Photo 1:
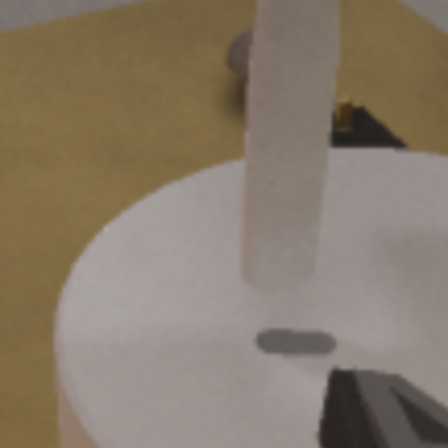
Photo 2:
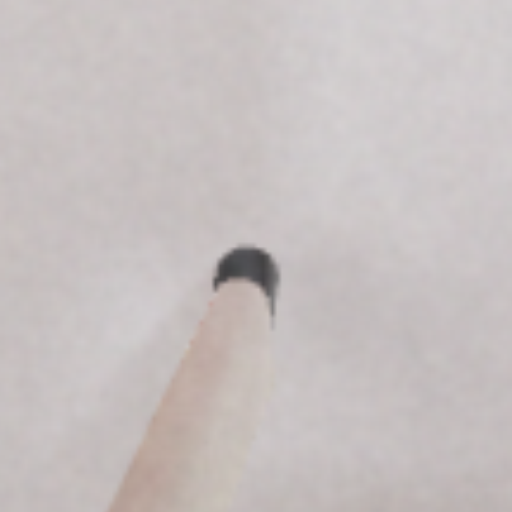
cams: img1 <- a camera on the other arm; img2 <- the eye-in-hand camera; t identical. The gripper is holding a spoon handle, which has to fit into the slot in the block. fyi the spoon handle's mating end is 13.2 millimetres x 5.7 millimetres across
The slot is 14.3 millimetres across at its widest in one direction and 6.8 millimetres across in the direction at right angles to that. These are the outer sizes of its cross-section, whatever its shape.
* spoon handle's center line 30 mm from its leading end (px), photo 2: [190, 465]
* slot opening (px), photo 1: [295, 342]
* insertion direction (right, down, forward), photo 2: [0.01, -0.56, 0.83]
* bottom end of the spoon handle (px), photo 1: [277, 285]
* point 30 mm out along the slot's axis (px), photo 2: [236, 447]
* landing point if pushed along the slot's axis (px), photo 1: [273, 339]
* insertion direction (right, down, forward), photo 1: [0.04, 0.82, 0.57]
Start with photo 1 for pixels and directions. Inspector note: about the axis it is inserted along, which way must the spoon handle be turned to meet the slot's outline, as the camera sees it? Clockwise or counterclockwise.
clockwise
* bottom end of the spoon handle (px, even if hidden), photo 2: [250, 327]
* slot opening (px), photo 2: [242, 310]
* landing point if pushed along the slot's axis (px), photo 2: [251, 276]
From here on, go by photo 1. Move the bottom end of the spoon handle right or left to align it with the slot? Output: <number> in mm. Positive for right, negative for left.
3.9
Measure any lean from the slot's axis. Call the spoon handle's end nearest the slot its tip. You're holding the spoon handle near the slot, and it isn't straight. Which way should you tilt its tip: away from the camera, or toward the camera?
toward
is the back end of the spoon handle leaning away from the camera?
no
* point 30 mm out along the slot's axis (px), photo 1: [306, 203]
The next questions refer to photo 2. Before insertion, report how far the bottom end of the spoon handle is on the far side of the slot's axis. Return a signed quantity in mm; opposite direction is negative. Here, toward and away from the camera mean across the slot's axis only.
-3.8
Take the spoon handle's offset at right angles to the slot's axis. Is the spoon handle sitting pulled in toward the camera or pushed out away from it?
Pulled in toward the camera, 3.8 mm.
